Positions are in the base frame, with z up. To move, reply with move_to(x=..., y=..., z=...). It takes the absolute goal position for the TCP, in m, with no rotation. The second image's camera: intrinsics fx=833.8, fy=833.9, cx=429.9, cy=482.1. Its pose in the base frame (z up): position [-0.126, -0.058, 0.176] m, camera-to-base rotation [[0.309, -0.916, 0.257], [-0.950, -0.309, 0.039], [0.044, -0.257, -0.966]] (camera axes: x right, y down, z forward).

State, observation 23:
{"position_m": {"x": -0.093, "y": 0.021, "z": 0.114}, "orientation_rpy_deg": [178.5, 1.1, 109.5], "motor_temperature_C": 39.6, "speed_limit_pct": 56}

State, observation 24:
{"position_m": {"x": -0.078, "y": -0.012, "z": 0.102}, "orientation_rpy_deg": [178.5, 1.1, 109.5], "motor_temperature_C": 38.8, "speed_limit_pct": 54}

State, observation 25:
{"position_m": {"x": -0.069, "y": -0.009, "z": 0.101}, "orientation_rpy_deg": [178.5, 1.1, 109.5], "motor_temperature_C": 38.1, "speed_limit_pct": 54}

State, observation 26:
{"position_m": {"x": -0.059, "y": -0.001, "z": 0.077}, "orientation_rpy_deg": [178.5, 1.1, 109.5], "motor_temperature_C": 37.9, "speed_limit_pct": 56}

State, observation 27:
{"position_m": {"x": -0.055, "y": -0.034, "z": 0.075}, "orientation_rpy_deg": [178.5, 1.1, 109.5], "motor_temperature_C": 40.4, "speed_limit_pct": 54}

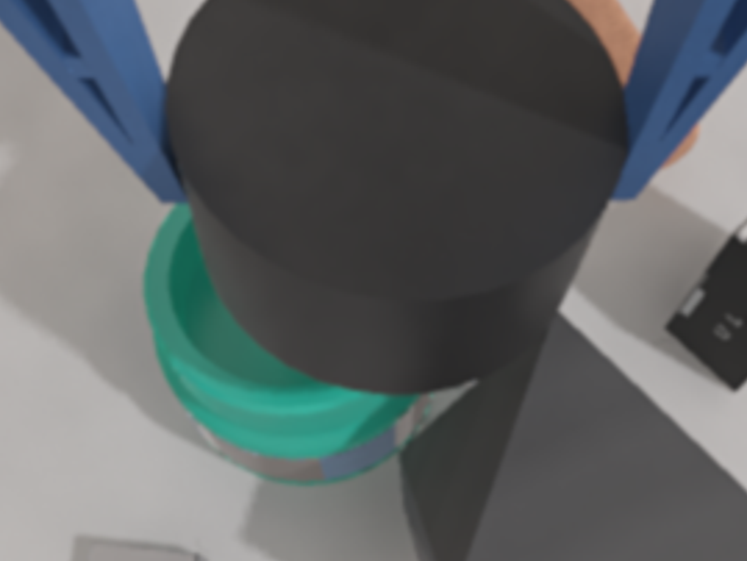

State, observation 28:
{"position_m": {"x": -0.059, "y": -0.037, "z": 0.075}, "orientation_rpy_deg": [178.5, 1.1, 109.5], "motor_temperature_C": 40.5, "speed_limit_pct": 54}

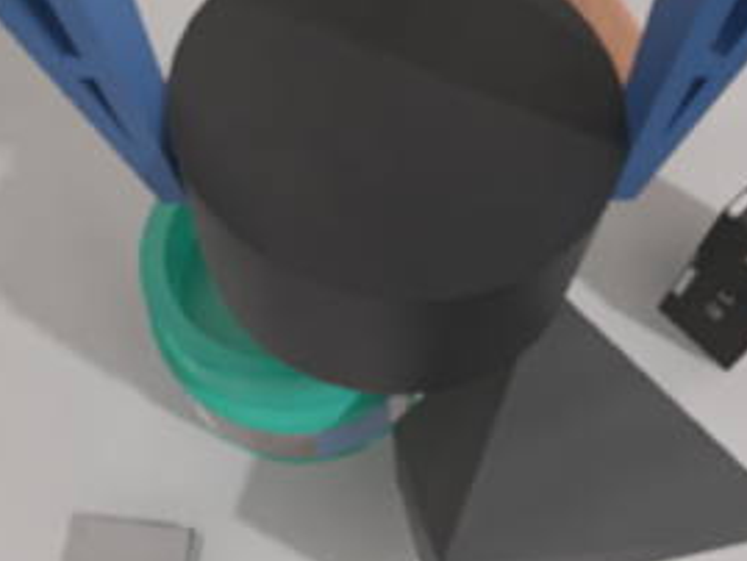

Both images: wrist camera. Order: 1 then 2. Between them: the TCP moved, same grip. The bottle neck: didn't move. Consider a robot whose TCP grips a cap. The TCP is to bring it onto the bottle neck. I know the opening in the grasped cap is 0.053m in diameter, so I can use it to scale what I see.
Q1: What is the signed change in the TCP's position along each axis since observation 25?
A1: {"x": 0.010, "y": -0.028, "z": -0.026}

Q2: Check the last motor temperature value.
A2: 40.5 C

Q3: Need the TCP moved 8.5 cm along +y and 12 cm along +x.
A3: move_to(x=0.061, y=0.048, z=0.075)
